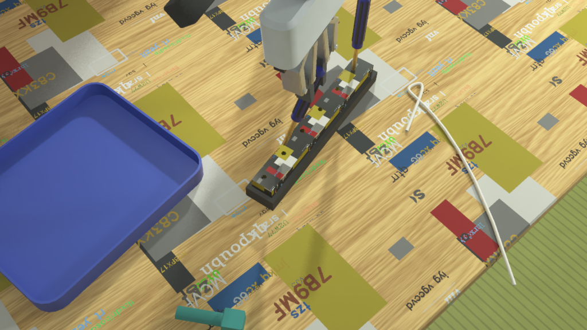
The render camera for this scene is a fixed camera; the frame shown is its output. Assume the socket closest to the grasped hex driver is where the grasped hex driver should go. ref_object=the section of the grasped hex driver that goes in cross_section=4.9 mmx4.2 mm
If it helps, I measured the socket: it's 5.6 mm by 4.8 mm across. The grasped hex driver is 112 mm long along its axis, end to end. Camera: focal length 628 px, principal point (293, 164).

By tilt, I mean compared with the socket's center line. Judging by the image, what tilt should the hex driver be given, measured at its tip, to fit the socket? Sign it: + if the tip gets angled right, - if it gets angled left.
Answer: 15°

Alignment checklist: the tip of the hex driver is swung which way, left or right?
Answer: left

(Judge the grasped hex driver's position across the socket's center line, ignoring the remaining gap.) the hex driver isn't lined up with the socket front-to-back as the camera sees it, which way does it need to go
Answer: forward, toward the camera

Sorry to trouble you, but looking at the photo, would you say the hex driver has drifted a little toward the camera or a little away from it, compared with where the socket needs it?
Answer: away

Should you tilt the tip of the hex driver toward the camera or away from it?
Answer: away
